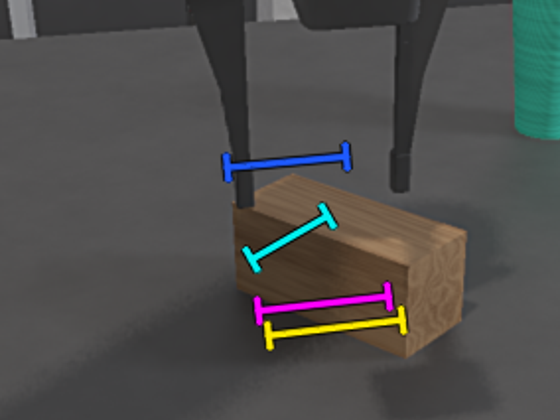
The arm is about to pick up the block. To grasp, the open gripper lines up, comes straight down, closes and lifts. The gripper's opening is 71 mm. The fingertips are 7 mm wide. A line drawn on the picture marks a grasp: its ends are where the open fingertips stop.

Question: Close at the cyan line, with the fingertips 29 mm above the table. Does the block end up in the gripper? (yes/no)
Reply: yes
